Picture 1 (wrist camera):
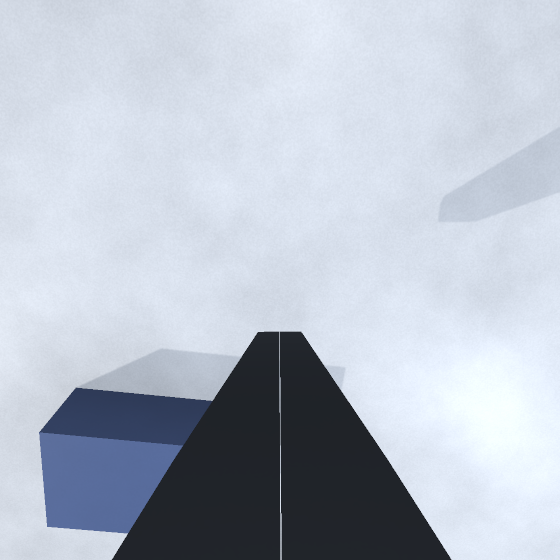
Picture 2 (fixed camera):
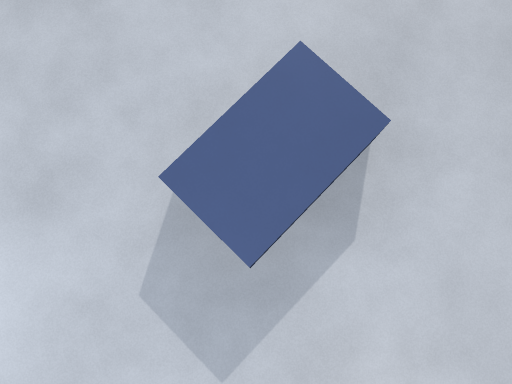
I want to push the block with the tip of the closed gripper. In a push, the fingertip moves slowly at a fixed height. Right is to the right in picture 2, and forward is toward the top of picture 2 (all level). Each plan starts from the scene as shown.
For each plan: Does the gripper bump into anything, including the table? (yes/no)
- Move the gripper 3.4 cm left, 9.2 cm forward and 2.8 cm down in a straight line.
yes
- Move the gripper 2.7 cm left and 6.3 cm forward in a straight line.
no
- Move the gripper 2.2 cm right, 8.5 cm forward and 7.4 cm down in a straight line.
yes
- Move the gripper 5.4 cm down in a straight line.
yes
